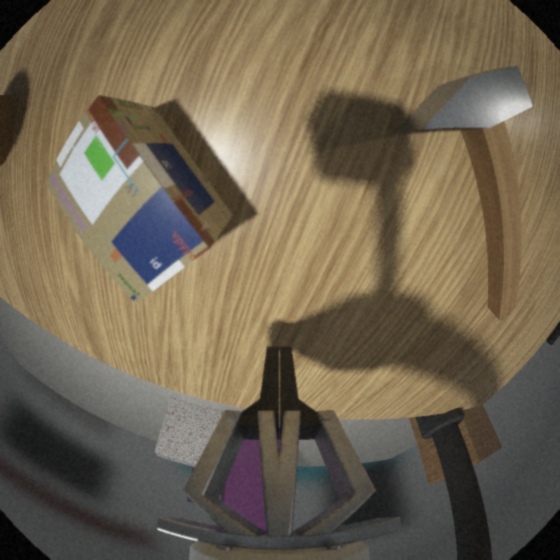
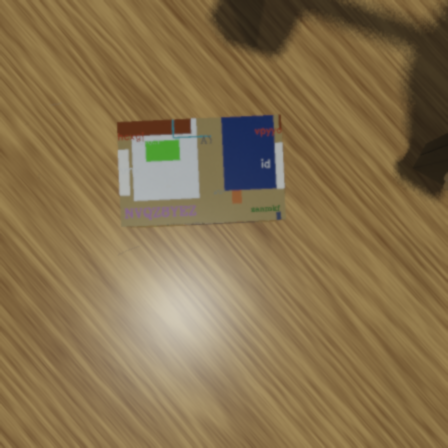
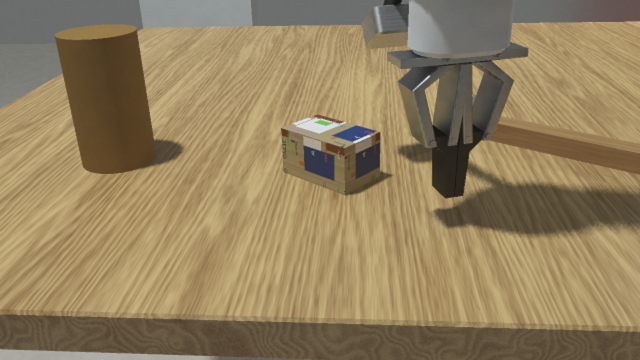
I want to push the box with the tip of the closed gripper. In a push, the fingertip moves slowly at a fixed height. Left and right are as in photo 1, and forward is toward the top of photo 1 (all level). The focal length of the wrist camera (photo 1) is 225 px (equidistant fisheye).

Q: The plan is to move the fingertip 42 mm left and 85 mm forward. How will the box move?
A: It slides, and turns counterclockwise by about 10° (seen from above).

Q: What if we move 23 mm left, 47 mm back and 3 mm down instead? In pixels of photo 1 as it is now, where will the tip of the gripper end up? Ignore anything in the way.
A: (248, 393)

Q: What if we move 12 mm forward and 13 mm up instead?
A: (279, 363)
